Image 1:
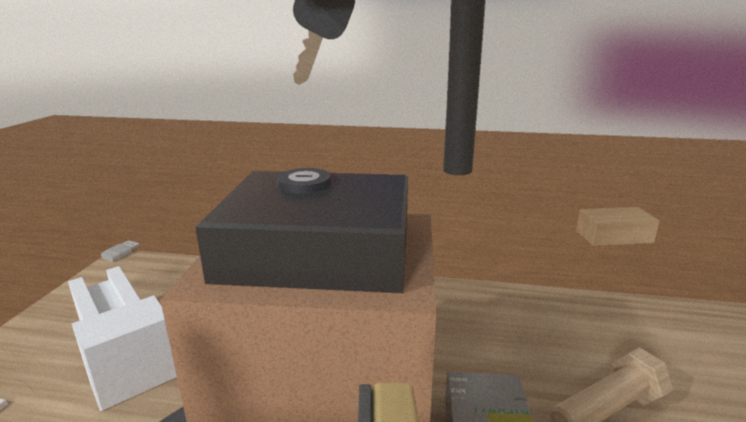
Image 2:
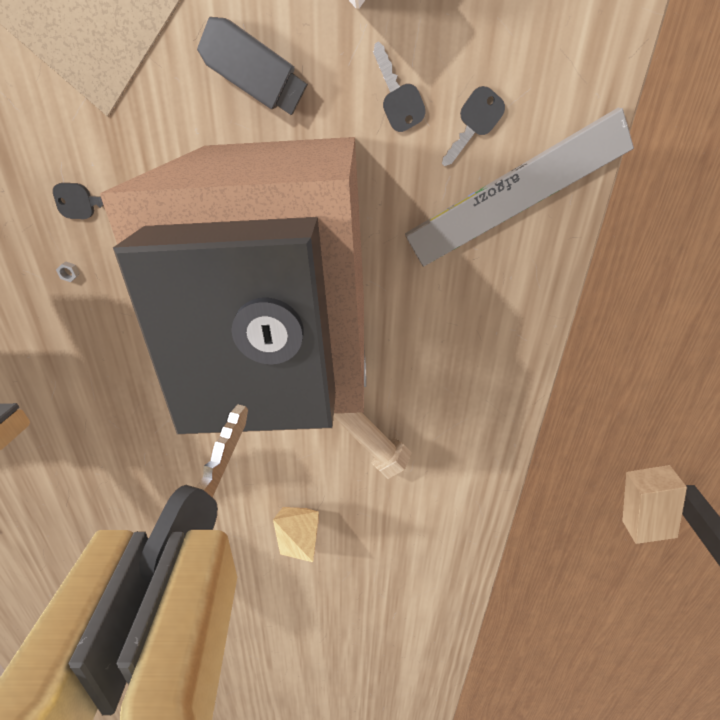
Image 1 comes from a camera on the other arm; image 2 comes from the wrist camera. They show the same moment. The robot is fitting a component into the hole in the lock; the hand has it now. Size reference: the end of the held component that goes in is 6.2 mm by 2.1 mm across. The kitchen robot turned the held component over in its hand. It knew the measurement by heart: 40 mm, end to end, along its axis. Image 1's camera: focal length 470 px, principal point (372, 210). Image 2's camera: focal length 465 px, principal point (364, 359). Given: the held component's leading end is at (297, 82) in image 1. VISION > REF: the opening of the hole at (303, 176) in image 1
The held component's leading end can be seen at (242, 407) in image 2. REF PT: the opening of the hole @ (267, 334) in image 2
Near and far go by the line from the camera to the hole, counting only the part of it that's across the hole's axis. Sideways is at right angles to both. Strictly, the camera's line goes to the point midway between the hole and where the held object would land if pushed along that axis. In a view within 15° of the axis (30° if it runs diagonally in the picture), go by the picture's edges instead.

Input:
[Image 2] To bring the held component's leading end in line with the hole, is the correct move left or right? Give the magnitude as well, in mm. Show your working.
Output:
Tip at (242, 407), hole at (267, 334)
Gap along the axis ≈ 36.3 mm
Pushed straight in, it lands at (269, 333)
Its miss has a component of 2.0 px right
Scale that way ≈ 3.38 px/mm
Offset = 2.0 / 3.38 = 0.6 mm
=> Left, 0.6 mm
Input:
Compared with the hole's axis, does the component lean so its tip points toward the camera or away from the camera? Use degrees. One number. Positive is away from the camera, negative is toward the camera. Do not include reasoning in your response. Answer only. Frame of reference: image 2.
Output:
-31
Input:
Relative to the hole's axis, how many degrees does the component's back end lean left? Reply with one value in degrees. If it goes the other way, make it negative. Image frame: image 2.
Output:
+5
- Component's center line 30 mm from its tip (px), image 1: (323, 6)
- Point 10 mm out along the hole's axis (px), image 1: (302, 151)
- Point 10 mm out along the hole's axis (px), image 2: (260, 351)
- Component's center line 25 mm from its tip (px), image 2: (194, 511)
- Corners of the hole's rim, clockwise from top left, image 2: (260, 324), (269, 324), (273, 344), (264, 344)
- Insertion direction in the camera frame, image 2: [0.00, -0.52, 0.85]
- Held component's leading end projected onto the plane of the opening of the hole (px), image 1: (303, 175)
